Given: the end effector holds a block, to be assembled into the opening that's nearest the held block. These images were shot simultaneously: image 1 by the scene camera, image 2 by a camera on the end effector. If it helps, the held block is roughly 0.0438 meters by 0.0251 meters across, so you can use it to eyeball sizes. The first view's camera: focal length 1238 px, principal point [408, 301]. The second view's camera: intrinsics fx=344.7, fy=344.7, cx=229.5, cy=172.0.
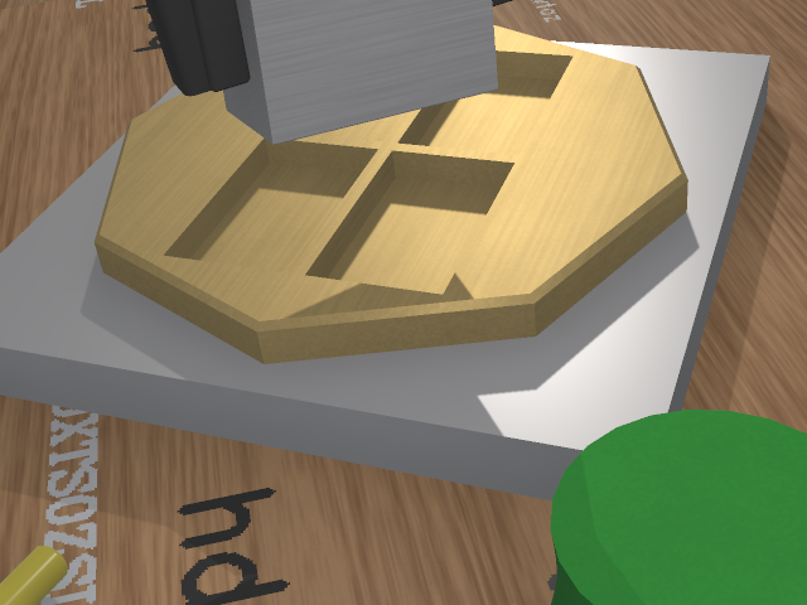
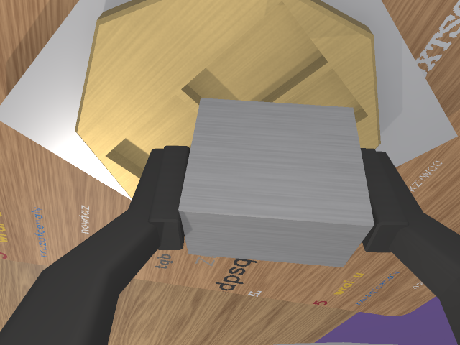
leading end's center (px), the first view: [361, 101]
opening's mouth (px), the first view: [415, 216]
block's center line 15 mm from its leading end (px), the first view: [351, 20]
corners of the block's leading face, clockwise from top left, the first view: [226, 111], [435, 63], [498, 90], [273, 145]
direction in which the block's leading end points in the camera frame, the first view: [0.10, 0.89, 0.44]
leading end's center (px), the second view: [271, 131]
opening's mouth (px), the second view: [252, 76]
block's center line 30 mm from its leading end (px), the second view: [270, 214]
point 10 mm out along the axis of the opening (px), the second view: [253, 91]
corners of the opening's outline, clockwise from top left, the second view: [181, 89], [282, 0], [328, 62], [230, 132]
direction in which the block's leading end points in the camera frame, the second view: [0.09, -0.80, 0.59]
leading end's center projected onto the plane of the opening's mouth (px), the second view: [266, 91]
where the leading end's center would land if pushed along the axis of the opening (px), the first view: [375, 210]
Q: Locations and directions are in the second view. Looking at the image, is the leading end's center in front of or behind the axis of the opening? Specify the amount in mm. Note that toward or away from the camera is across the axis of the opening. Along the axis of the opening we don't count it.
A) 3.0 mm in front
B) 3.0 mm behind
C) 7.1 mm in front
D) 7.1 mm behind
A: D
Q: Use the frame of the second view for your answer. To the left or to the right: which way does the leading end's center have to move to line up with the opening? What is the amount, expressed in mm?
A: left, 4.4 mm
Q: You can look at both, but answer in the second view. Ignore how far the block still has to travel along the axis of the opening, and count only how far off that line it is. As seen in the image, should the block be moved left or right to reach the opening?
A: Left
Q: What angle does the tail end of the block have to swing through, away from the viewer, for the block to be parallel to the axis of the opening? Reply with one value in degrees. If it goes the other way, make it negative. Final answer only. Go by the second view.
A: -9
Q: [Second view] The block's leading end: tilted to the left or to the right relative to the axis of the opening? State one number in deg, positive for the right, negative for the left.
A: 6
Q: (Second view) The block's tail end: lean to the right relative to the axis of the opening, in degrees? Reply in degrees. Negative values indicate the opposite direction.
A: -6
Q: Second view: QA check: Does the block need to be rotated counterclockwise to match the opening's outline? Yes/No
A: Yes
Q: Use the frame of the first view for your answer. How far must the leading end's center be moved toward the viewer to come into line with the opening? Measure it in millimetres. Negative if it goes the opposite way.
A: 3.7
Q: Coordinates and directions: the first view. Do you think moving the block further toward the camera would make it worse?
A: No
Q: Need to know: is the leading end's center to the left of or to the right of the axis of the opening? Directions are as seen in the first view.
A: left
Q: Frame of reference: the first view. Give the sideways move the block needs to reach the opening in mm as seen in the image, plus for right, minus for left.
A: +7.5 mm
